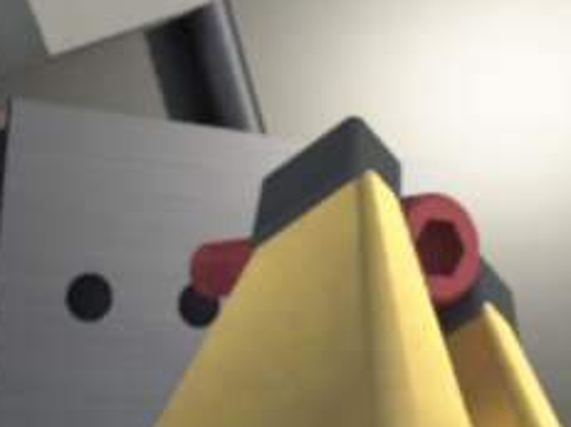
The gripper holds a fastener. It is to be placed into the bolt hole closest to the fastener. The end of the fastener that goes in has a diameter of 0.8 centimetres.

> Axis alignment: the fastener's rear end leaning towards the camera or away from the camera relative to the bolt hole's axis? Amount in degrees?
0 degrees

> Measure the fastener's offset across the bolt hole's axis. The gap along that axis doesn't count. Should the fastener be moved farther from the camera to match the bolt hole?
No

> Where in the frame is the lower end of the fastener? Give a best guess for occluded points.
(212, 269)

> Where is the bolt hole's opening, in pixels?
(89, 297)

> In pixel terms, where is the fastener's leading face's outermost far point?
(236, 267)

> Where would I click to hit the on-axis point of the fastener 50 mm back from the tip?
(418, 249)

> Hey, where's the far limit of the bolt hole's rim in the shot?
(113, 295)

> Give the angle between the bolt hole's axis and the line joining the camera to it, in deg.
22 degrees

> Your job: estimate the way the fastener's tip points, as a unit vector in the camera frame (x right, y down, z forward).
[-0.58, 0.14, 0.80]

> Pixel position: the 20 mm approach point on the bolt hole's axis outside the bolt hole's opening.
(140, 293)

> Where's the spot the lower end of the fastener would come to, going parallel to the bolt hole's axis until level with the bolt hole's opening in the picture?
(92, 281)

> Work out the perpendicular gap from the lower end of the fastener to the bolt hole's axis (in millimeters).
2.7 mm
